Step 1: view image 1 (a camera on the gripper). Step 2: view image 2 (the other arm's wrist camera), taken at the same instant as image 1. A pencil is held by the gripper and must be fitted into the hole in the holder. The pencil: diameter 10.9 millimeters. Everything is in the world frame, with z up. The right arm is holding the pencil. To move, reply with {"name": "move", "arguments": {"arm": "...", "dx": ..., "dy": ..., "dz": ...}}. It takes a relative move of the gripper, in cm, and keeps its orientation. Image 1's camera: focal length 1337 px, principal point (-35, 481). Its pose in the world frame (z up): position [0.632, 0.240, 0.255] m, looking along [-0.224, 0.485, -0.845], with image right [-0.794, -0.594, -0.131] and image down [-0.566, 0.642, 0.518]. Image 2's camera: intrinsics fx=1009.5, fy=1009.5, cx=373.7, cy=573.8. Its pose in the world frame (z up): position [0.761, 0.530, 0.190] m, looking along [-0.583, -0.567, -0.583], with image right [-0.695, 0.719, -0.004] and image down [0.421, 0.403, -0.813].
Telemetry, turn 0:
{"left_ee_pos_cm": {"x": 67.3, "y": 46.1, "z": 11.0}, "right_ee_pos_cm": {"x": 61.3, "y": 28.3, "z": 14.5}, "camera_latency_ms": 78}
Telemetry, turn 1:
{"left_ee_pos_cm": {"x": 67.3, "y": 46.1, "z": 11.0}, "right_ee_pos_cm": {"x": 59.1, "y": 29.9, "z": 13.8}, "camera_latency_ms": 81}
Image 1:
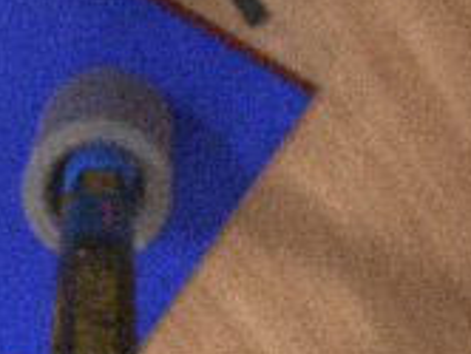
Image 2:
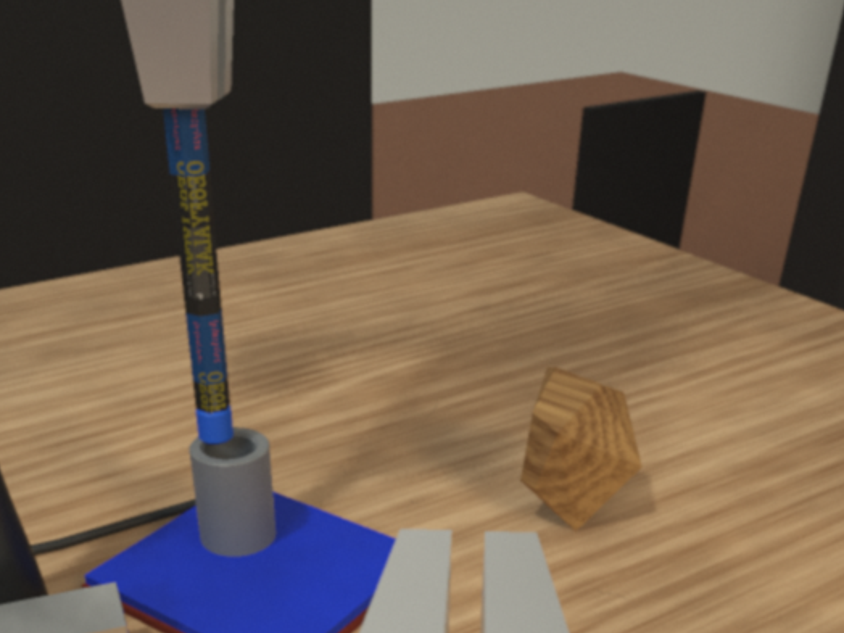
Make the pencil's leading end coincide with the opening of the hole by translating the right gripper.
{"name": "move", "arguments": {"arm": "right", "dx": -0.2, "dy": 0.3, "dz": -0.2}}
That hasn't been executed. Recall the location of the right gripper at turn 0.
{"x": 61.3, "y": 28.3, "z": 14.5}
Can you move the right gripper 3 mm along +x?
{"name": "move", "arguments": {"arm": "right", "dx": 0.3, "dy": 0.0, "dz": 0.0}}
